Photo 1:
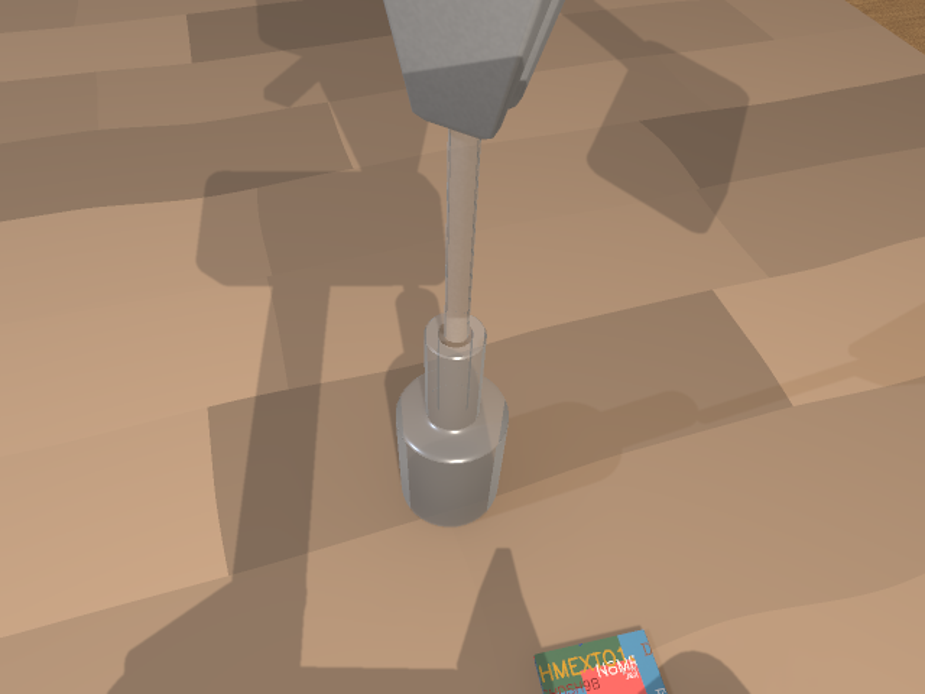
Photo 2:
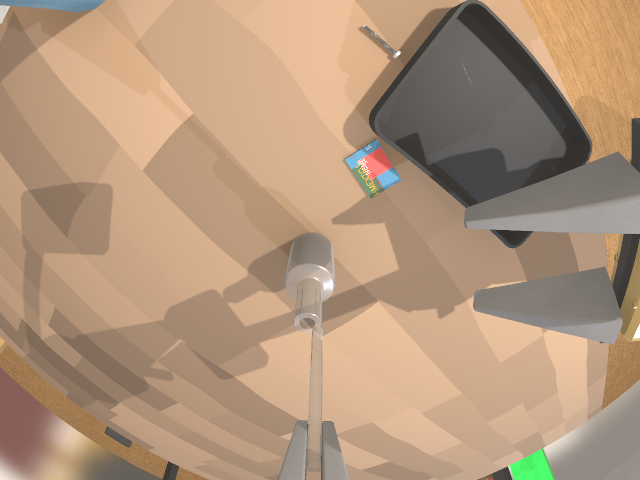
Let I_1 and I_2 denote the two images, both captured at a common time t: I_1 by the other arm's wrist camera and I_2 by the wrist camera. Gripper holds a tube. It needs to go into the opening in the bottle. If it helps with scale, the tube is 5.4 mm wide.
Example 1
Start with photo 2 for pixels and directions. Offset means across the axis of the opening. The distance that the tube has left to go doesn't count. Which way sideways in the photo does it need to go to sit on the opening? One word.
left
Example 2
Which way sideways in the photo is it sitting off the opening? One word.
right
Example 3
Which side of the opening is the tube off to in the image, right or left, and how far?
Right, 5.3 mm
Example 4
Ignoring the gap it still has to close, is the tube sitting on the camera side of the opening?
Yes
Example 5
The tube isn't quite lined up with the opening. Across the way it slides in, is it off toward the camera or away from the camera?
toward
